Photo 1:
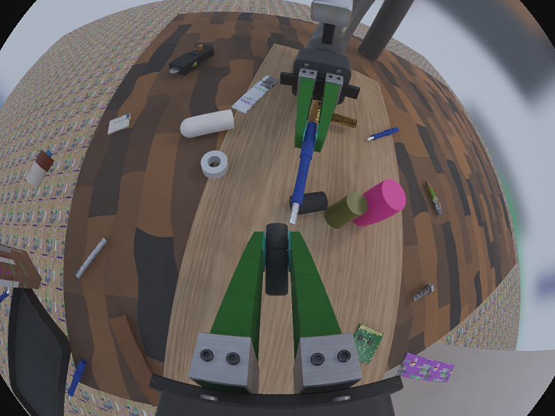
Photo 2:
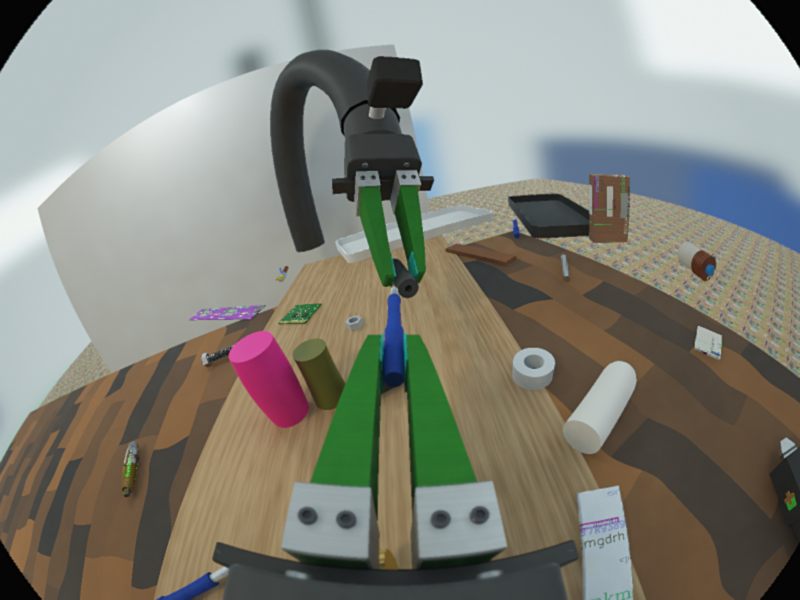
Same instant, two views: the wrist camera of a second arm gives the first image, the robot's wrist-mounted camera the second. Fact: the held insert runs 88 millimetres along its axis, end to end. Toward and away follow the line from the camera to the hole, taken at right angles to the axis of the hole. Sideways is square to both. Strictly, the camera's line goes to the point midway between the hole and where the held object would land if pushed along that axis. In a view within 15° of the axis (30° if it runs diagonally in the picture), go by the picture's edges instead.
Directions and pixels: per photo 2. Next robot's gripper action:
Swing the held insert's rear end 10° to the right and 8° further from the camera, pivoting on its tip. Shift the held insert 8 mm to the right and 5 mm further from the camera. Then slide it straight in.
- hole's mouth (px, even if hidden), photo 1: (276, 225)
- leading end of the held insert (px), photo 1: (291, 224)
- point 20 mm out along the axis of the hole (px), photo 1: (276, 197)
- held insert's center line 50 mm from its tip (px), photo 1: (305, 160)
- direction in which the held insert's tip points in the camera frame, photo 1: [-0.23, 0.93, -0.29]
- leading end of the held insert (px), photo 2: (394, 290)
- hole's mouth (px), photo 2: (408, 288)
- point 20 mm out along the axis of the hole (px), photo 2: (417, 302)
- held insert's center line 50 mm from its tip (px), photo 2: (394, 329)
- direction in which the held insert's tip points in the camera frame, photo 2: [-0.02, -0.43, 0.90]
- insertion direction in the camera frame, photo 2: [-0.24, -0.45, 0.86]
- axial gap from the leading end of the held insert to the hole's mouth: 1 mm
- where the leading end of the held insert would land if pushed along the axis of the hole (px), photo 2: (393, 289)
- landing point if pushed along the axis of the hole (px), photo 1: (291, 225)
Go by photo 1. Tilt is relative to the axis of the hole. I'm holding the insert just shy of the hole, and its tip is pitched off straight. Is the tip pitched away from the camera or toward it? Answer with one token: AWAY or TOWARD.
AWAY
